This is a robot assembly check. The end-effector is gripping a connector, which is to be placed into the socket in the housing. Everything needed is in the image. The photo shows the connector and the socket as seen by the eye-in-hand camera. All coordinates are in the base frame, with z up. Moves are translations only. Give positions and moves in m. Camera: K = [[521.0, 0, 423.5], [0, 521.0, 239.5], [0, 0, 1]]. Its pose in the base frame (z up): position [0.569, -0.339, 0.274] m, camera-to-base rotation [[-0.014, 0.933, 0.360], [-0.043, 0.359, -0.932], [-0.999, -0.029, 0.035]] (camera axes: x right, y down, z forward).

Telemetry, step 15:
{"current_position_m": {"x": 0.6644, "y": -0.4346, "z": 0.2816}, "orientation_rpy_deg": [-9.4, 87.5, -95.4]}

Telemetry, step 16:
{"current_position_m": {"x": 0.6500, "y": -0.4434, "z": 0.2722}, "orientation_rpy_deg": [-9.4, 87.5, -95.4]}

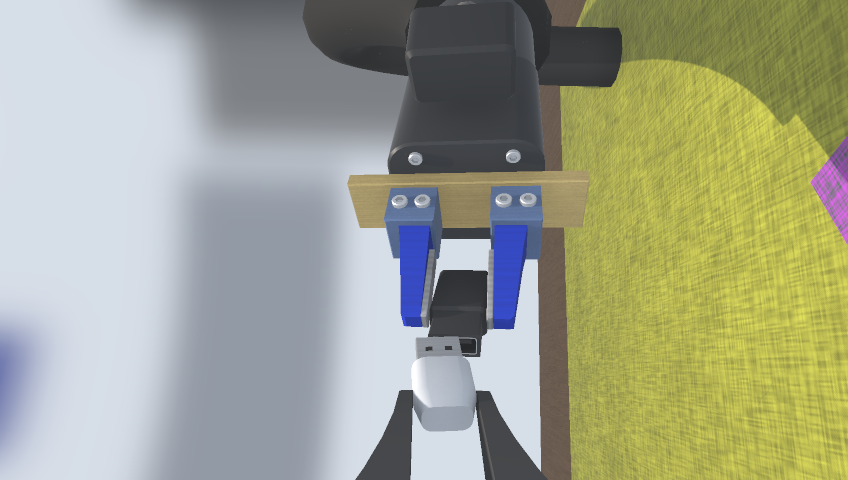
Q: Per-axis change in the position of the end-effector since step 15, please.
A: {"x": -0.0144, "y": -0.0088, "z": -0.0094}
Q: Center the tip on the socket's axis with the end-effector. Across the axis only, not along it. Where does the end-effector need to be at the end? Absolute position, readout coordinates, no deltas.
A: {"x": 0.6514, "y": -0.4429, "z": 0.2675}
